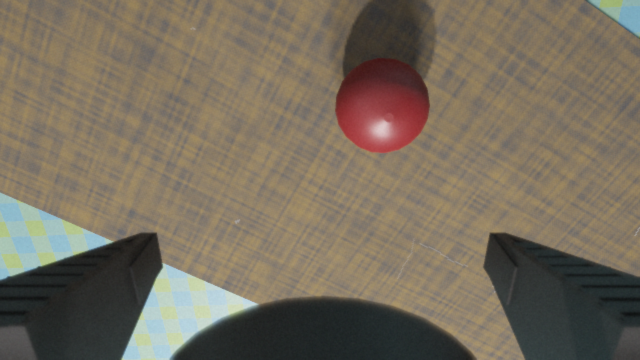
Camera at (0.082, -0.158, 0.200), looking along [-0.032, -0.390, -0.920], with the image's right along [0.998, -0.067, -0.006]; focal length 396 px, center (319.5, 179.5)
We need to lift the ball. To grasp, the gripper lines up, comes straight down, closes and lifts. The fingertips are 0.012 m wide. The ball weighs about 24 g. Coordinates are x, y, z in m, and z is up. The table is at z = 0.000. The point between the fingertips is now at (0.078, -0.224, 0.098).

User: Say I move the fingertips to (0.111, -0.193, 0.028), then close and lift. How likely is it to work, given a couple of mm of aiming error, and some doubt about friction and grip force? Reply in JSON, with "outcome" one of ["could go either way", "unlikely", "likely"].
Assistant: {"outcome": "could go either way"}

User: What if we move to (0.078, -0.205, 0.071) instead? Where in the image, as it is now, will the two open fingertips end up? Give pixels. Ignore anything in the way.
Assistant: (177, 161) and (461, 161)

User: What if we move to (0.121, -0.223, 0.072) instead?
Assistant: (305, 201) and (580, 201)

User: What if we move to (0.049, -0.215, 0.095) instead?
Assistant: (66, 223) and (391, 223)
